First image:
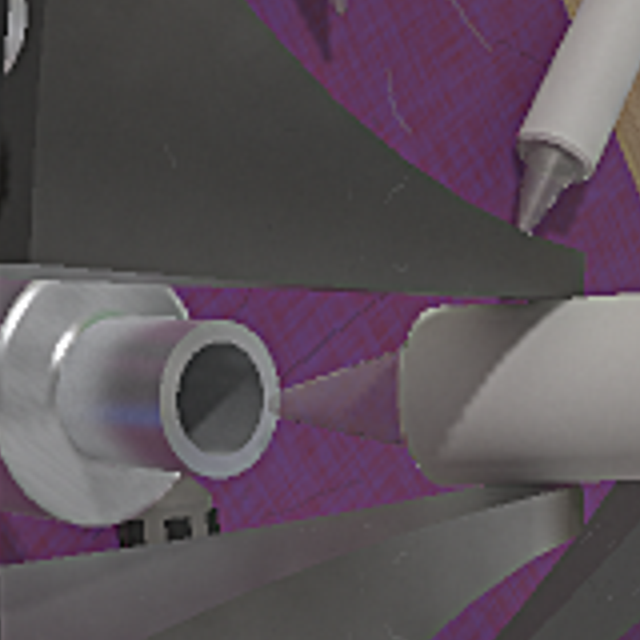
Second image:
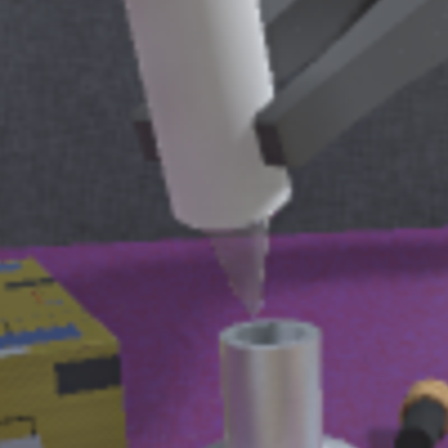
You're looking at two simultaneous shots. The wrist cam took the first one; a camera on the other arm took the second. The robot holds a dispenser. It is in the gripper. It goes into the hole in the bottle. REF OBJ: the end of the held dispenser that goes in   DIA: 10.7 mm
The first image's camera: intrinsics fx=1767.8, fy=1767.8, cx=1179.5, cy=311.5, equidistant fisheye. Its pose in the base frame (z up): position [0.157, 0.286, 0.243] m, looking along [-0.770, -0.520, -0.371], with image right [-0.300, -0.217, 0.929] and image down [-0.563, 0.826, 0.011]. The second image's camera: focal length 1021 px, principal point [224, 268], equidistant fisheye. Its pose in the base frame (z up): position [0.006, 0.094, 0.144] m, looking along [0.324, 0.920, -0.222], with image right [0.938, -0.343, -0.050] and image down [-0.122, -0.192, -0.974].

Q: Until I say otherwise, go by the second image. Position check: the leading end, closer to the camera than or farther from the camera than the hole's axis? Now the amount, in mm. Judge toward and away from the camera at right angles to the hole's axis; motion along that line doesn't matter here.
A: 2.5 mm closer

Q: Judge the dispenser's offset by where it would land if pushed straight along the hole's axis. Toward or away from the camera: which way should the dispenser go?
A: Away from the camera

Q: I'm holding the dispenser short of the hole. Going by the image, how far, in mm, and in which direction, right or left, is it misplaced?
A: 2.3 mm, left

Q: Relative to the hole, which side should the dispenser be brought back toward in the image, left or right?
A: Right

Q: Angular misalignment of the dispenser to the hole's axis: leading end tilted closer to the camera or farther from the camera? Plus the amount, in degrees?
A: 18° farther

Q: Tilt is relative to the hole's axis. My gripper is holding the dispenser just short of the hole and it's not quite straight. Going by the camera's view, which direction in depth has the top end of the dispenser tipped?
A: Toward the camera

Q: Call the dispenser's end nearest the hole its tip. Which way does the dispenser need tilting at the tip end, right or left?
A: Left

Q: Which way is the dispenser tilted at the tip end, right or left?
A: Right

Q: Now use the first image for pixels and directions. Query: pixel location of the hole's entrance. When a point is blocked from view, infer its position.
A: [221, 399]

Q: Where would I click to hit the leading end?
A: [273, 404]

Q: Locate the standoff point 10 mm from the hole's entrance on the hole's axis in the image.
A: [282, 403]

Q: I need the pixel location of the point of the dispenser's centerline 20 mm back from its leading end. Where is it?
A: [450, 396]

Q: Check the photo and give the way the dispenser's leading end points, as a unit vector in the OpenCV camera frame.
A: [-1.00, 0.06, 0.05]

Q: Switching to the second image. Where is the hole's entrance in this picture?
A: [269, 333]

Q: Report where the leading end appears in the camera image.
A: [253, 310]

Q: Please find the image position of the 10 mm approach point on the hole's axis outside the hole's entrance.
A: [267, 270]

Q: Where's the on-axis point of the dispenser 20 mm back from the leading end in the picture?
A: [230, 192]

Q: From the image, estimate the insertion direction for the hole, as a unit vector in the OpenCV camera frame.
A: [0.05, 0.97, 0.22]

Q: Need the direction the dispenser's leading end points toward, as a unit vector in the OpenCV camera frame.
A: [0.18, 0.85, 0.50]

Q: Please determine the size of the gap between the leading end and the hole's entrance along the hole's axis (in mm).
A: 4.4

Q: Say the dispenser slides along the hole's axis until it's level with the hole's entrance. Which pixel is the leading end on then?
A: [254, 339]

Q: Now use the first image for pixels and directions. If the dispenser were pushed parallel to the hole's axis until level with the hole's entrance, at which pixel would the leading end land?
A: [247, 402]

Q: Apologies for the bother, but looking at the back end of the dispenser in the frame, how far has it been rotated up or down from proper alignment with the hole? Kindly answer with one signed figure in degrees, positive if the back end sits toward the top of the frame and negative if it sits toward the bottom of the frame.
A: +6°
